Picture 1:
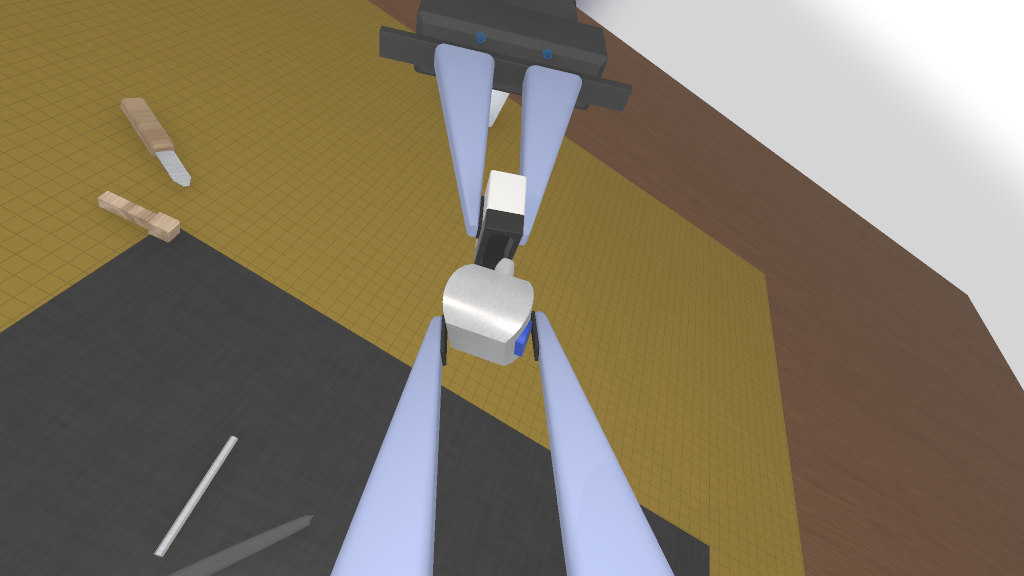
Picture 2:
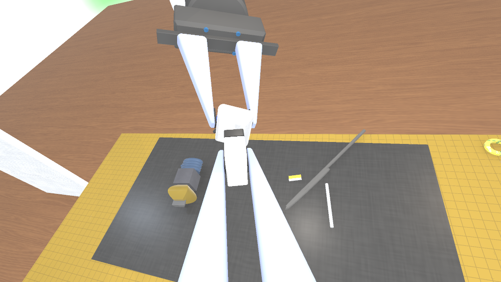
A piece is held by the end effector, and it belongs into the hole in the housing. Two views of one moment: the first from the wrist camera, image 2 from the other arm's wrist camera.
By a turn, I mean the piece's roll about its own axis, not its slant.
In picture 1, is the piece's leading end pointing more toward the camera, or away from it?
Away
